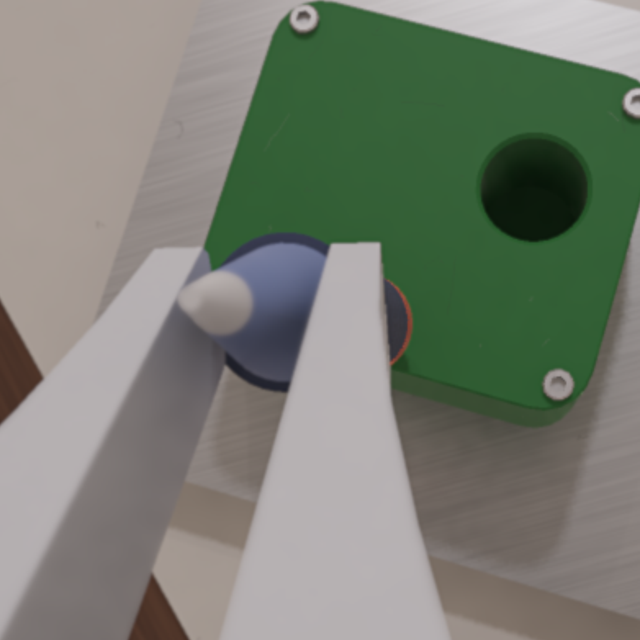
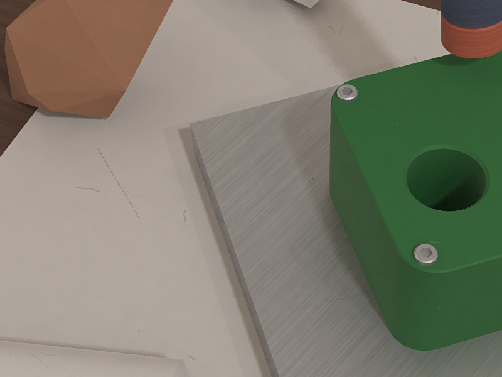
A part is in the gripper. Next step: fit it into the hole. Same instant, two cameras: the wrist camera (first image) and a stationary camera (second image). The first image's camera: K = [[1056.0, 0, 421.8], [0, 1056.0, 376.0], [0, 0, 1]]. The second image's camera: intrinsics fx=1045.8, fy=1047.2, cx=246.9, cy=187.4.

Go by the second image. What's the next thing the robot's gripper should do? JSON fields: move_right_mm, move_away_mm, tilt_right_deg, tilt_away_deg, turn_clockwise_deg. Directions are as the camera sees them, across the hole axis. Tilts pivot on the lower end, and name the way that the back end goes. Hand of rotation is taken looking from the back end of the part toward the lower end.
{"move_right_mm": -1.4, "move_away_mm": -40.2, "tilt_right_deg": 7, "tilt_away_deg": -6, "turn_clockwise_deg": 0}
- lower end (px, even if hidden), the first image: (362, 323)
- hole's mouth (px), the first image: (534, 188)
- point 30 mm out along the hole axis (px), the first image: (540, 129)
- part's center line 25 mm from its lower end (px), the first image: (342, 320)
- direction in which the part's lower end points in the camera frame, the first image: [0.07, -0.03, 1.00]
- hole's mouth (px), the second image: (446, 177)
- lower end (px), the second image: (474, 40)
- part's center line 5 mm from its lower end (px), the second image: (474, 25)
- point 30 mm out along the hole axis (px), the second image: (459, 95)
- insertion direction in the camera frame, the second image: [0.05, 0.60, 0.79]
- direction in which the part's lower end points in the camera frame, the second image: [0.14, 0.70, 0.70]
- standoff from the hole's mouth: 8.4 mm
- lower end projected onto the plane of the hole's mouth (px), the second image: (470, 63)
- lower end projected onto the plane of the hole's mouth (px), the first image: (368, 332)

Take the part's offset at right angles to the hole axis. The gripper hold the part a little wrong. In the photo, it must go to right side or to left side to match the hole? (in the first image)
Right side

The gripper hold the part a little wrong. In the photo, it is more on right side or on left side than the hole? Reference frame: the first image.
Left side
